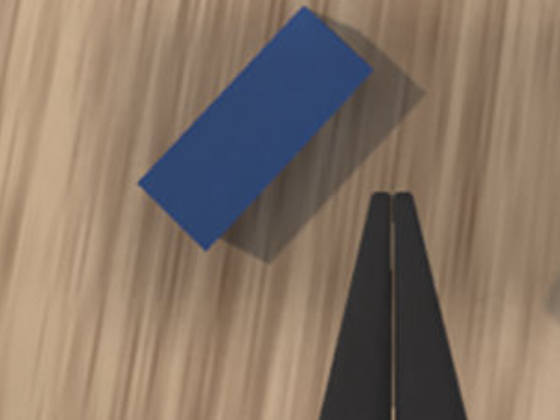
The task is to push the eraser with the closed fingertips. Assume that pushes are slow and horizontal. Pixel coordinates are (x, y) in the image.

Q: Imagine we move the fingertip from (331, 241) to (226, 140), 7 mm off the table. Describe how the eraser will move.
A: It slides, and turns clockwise by about 35° (seen from above).
